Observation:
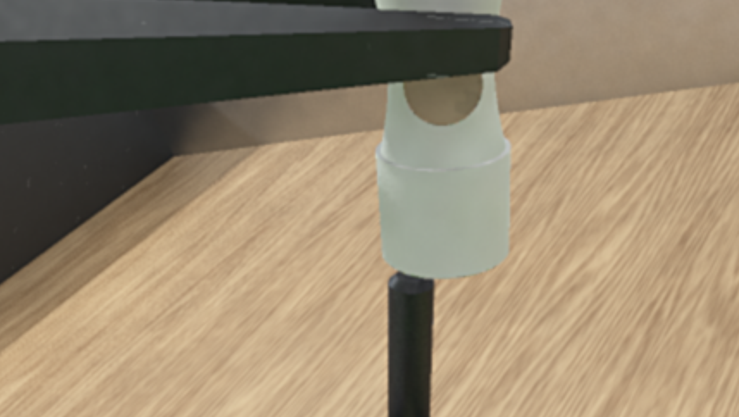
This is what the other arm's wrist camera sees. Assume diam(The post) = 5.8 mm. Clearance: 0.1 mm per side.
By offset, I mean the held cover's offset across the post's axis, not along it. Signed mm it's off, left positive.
-4.0 mm
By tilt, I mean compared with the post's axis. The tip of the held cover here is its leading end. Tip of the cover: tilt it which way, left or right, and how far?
3° to the left
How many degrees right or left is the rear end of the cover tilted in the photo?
3° left.
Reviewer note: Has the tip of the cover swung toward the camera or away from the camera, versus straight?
The tip has swung 3° toward the camera.
